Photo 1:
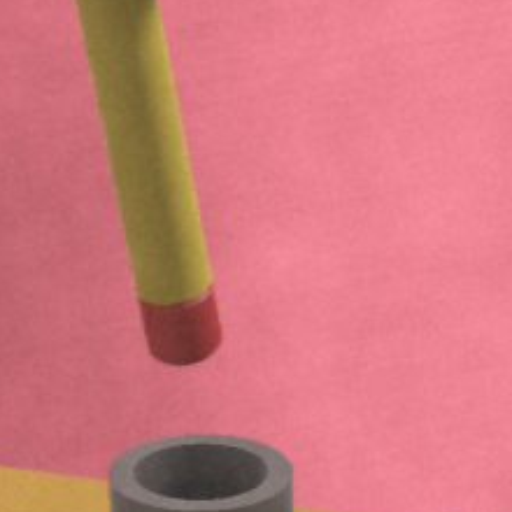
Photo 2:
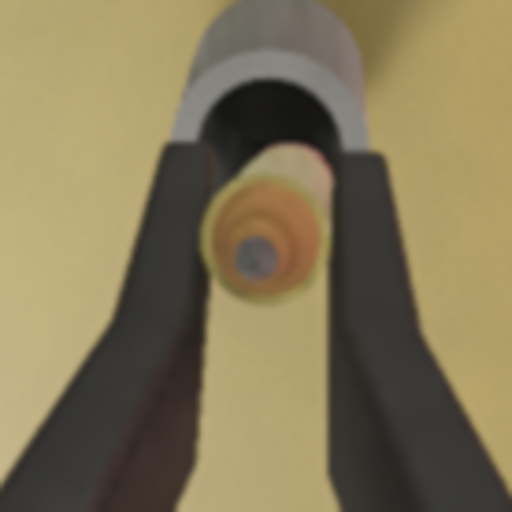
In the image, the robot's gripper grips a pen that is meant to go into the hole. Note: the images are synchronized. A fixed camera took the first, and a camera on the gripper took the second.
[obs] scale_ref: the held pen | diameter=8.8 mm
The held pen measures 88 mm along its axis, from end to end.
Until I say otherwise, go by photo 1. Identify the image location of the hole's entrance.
[200, 471]
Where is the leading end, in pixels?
[186, 350]
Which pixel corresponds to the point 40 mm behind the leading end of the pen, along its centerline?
[123, 36]
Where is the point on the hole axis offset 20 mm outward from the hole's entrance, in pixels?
[198, 311]
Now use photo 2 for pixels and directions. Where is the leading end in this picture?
[290, 188]
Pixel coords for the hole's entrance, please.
[269, 150]
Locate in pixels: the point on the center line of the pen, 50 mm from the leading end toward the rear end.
[273, 222]
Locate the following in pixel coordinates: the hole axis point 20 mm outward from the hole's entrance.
[264, 201]
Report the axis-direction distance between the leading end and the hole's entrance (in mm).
14.4 mm
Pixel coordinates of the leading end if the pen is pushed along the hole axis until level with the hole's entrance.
[292, 152]
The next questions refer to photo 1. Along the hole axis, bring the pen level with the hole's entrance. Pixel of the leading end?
[188, 464]
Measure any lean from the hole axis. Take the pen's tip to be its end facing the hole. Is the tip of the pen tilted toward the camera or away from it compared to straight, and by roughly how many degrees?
Away from the camera, 8°
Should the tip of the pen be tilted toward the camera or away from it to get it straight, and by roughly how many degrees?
Toward the camera, 8°
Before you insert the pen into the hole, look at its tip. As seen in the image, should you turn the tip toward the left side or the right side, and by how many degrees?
The left side, 9 degrees
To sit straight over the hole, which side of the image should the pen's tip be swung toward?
Left
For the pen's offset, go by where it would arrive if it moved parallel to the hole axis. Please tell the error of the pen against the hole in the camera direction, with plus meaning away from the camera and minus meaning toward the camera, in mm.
+2.0 mm
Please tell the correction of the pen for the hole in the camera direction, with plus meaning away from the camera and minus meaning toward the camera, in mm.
-2.0 mm
